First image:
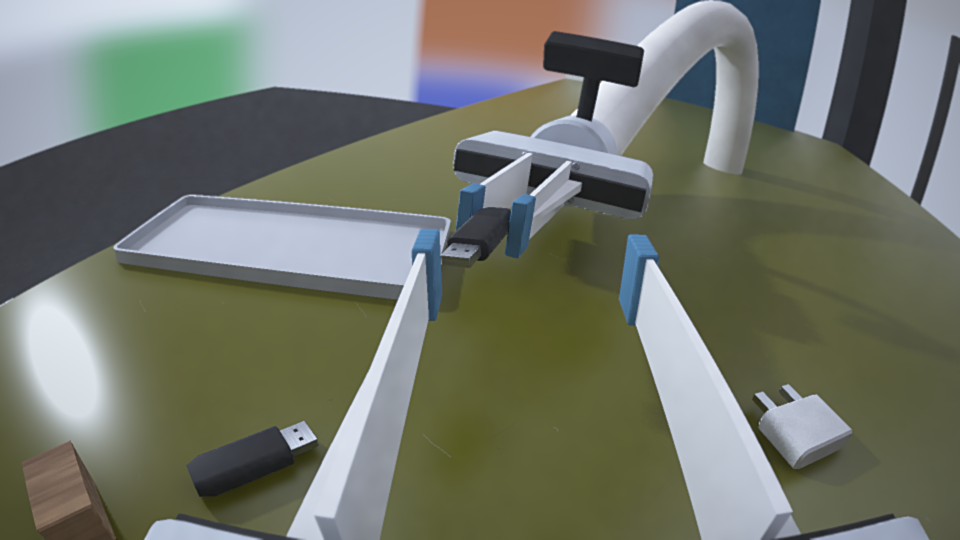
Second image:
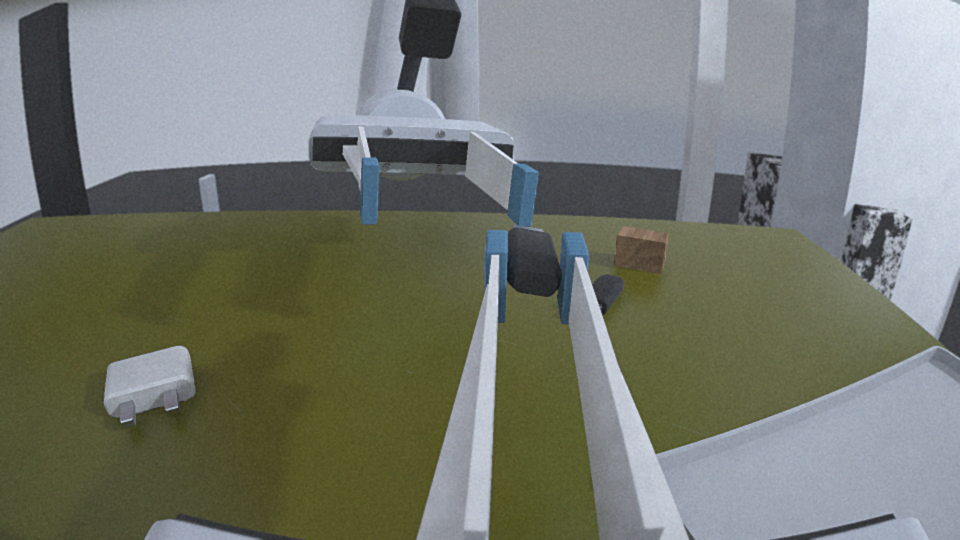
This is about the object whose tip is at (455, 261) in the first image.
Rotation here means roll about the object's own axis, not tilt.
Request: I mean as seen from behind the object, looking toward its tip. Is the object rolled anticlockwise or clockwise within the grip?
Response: Clockwise
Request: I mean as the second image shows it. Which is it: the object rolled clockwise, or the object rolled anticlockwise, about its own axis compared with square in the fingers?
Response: Clockwise
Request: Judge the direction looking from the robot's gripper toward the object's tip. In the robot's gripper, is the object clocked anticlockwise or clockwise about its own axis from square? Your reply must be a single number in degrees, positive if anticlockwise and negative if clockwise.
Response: -8.7
